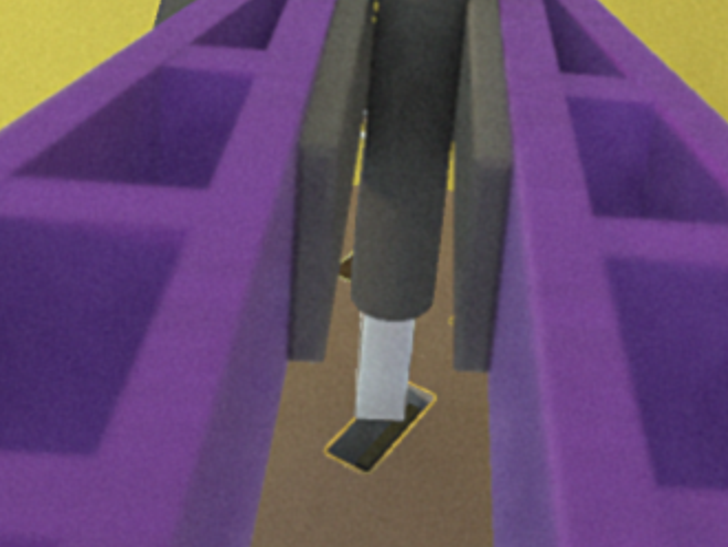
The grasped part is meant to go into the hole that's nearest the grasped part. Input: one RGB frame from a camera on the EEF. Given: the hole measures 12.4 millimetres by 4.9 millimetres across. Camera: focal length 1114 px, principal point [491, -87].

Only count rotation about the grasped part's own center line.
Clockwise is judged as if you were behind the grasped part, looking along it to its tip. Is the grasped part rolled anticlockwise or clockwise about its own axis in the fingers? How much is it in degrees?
anticlockwise, 2.7°
